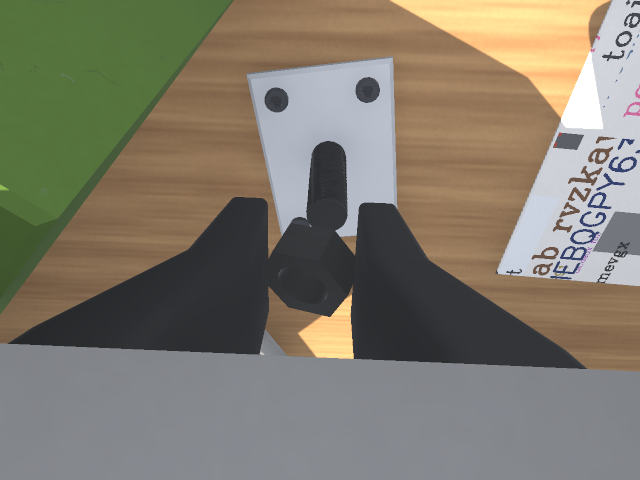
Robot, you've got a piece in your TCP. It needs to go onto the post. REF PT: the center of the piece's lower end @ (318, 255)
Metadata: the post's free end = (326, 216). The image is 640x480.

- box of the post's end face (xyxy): [306, 199, 347, 232]
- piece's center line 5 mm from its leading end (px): (306, 277)
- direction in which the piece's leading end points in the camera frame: [0.37, -0.67, 0.65]
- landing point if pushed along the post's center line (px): (321, 204)
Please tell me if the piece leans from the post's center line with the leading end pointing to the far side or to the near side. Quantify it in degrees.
near side, 8°
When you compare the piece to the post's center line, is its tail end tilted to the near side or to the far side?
far side
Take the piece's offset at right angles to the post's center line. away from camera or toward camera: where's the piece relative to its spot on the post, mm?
toward camera, 2.6 mm
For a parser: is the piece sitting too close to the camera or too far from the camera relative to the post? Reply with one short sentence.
It is too close to the camera.
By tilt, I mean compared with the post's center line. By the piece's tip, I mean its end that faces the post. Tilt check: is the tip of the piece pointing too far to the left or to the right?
right
